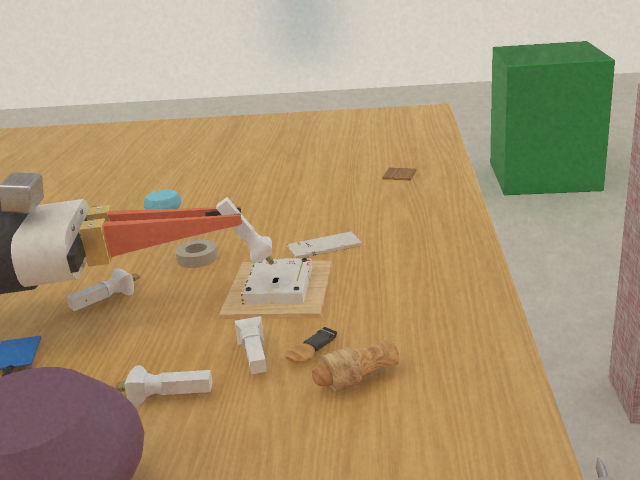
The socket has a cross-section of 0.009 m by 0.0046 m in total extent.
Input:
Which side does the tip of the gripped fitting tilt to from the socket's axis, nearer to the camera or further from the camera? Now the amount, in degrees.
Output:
6 degrees nearer

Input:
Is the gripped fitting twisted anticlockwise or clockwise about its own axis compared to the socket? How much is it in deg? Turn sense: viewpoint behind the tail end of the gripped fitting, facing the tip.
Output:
Can't tell exactly from this view: somewhere between 4 degrees clockwise and 43 degrees anticlockwise. A closer look or another angle would help.

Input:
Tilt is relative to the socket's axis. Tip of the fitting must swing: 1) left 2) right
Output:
1

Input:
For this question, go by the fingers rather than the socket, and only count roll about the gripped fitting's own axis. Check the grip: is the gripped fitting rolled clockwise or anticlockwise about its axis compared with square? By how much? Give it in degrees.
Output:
Hard to tell from this view: probably between 21 degrees clockwise and 27 degrees anticlockwise. I'd look again from closer, or from another side.

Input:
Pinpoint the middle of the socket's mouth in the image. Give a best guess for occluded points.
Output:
[275, 280]

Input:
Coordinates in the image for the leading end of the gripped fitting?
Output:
[272, 262]

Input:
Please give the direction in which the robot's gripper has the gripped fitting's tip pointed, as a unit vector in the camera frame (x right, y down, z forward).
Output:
[0.60, 0.74, 0.30]

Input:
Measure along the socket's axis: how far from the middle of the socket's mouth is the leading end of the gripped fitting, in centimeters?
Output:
1.54 cm

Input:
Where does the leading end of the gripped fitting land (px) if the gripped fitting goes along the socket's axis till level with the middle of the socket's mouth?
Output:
[274, 279]
